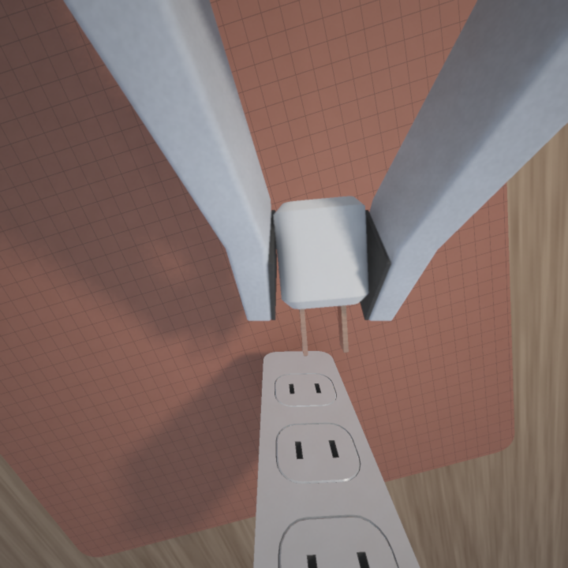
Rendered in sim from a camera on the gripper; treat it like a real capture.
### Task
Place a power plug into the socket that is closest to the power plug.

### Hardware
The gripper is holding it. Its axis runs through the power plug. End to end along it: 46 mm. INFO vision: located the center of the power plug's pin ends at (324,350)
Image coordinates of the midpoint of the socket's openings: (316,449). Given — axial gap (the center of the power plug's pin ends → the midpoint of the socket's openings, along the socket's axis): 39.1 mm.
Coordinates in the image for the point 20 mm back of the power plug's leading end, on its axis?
(320,290)

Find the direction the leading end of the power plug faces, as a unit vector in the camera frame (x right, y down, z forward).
[0.09, 0.98, 0.15]

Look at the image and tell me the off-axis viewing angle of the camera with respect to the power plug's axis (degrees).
66

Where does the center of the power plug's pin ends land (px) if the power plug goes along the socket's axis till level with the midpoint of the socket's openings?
(318,444)

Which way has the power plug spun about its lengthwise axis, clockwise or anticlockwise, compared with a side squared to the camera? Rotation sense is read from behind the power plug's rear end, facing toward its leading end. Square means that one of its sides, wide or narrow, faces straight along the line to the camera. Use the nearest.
Anticlockwise

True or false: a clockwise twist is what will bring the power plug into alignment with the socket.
False

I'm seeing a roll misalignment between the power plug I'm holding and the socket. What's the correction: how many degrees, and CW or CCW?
3° CCW

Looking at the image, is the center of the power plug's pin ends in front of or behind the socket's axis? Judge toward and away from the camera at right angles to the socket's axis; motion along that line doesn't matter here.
Behind

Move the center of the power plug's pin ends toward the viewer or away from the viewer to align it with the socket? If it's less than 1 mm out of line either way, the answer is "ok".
Toward

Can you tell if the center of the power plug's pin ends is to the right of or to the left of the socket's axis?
Right

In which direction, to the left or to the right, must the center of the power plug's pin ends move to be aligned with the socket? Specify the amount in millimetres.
0.8 mm left

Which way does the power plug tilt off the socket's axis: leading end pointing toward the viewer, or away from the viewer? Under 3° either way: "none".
Toward

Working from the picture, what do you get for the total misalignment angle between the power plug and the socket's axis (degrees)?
10
